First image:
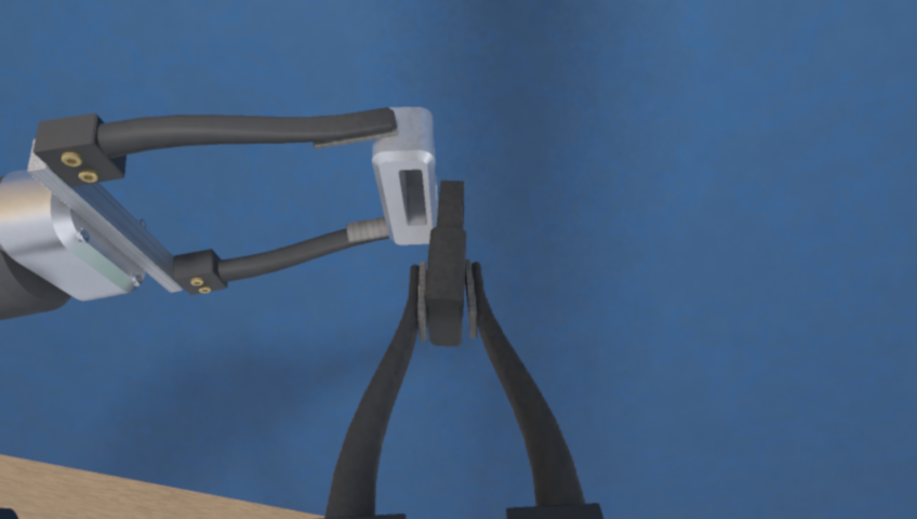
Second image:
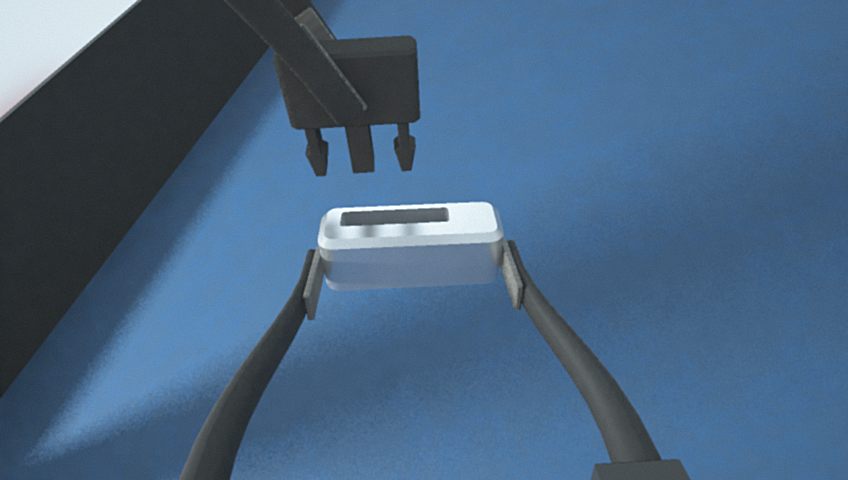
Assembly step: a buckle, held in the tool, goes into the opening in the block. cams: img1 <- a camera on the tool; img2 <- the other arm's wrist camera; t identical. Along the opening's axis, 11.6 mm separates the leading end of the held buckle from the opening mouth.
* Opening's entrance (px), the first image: [413, 199]
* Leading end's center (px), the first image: [452, 209]
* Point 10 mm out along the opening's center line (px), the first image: [414, 222]
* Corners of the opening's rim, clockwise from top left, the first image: [397, 170], [422, 169], [427, 225], [406, 226]
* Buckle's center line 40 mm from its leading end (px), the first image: [445, 314]
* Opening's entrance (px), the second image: [394, 216]
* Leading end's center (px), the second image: [364, 166]
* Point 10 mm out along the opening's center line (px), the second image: [393, 192]
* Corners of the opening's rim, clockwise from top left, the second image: [341, 211], [448, 206], [450, 221], [339, 226]
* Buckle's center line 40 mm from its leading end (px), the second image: [346, 57]
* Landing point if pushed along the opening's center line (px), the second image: [367, 193]
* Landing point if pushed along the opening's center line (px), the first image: [451, 182]
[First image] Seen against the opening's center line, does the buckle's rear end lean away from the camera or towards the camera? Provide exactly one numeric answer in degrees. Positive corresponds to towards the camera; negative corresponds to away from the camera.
1.2
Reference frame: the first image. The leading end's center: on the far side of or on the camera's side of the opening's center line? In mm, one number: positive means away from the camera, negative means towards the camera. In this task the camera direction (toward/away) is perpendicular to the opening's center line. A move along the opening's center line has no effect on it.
-10.4
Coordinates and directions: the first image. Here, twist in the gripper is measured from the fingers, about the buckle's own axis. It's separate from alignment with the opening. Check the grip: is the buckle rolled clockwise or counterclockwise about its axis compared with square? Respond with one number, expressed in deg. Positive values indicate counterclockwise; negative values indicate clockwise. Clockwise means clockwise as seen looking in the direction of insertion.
-0.1
